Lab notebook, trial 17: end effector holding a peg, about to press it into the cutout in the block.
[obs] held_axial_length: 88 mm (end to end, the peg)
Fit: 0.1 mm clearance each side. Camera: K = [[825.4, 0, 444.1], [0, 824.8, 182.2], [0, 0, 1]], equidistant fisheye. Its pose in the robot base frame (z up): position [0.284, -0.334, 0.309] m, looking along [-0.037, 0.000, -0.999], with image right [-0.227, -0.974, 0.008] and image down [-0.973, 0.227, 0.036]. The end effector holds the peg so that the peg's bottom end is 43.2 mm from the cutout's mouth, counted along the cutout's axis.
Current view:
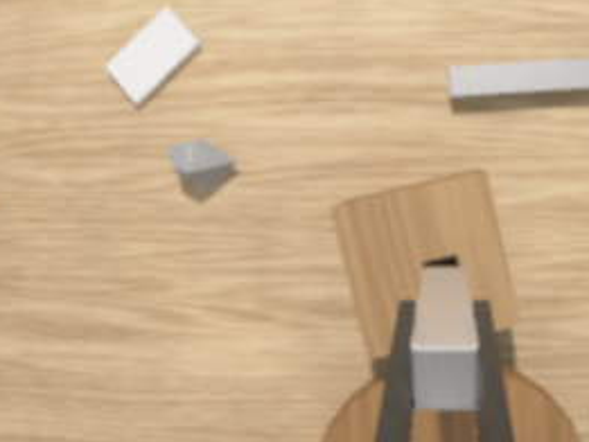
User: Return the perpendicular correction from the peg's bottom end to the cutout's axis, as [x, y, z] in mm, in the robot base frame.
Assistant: [-3.5, 0.8, 0.0]
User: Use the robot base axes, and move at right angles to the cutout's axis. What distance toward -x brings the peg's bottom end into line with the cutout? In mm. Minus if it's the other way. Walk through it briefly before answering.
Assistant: Move to the right ≈ 0.0 mm, along [-0.23, -0.97, 0.00]
Move toward the bottom of the picture ≈ 3.6 mm, along [-0.97, 0.23, 0.00]
x: 0.0 × -0.23 + 3.6 × -0.97 = -3.5 mm
Answer: 3.5
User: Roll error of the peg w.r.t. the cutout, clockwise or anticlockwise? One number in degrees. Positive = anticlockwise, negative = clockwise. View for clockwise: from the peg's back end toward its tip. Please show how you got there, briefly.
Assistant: Across its tip, its midline runs from (426, 287) to (462, 287)
Matched to the cutout, that would run from (427, 291) to (462, 283)
So it's rolled about 13° clockwise
Answer: -13
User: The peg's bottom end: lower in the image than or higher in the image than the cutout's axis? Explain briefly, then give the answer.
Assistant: Tip at (444, 287), cutout at (443, 276)
Gap along the axis ≈ 43.2 mm
Pushed straight in, it lands at (443, 265)
Its miss has a component of 11.3 px toward the top of the picture
Scale that way ≈ 3.15 px/mm
Offset = 11.3 / 3.15 = 3.6 mm
Answer: higher
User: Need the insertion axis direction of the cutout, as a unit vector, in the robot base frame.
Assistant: [0.00, 0.00, -1.00]
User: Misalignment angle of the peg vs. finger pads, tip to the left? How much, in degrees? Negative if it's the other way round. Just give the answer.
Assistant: 0
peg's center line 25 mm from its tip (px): (444, 305)
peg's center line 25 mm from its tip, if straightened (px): (445, 304)
